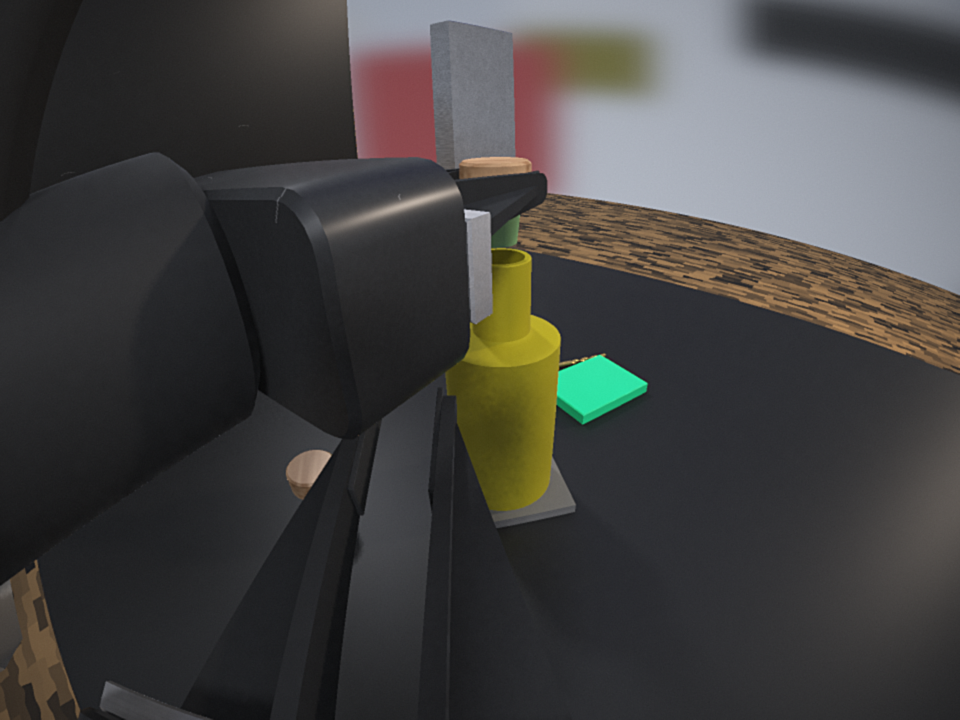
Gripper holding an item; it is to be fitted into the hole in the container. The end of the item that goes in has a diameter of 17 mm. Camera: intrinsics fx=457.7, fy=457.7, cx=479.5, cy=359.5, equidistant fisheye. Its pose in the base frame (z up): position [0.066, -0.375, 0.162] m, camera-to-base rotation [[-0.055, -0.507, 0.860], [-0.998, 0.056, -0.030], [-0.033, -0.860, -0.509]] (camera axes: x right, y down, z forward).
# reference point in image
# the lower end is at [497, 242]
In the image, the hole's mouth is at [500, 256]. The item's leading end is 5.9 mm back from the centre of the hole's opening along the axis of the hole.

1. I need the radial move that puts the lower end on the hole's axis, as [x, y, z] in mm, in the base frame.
[1.8, -1.2, 0.0]

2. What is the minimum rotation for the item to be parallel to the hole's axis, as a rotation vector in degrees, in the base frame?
[0, 0, 0]

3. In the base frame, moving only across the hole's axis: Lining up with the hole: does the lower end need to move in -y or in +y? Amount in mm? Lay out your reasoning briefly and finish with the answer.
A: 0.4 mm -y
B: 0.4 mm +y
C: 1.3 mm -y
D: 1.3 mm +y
Move right ≈ 1.1 mm, along [-0.09, -1.00, 0.00]
Move away from the camera ≈ 1.9 mm, along [1.00, -0.09, 0.00]
y: 1.1 × -1.0 + 1.9 × -0.09 = -1.3 mm
So: C

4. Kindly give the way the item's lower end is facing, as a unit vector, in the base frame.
[0.00, 0.00, -1.00]
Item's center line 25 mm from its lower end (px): [495, 171]
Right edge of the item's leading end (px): [517, 241]
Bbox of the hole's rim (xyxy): [475, 249, 525, 264]
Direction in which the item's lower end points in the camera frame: [0.03, 0.86, 0.51]
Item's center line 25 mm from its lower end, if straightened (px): [495, 171]
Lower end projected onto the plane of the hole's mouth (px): [497, 258]
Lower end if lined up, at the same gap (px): [500, 240]
